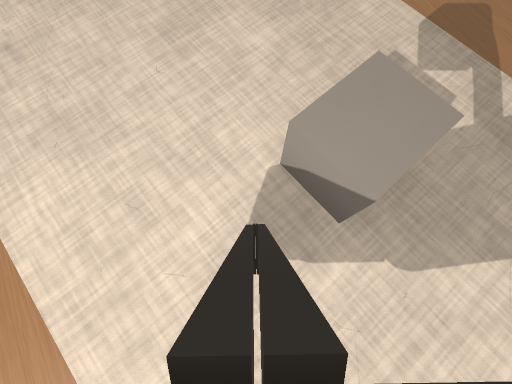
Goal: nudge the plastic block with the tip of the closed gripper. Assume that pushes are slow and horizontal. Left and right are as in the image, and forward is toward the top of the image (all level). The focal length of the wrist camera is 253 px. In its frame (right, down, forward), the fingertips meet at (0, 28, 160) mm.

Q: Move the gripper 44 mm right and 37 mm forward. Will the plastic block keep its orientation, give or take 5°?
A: Yes.

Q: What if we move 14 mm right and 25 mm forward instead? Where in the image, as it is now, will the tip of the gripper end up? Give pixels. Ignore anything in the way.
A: (276, 198)

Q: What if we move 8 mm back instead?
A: (255, 248)

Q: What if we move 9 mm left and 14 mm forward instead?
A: (241, 214)
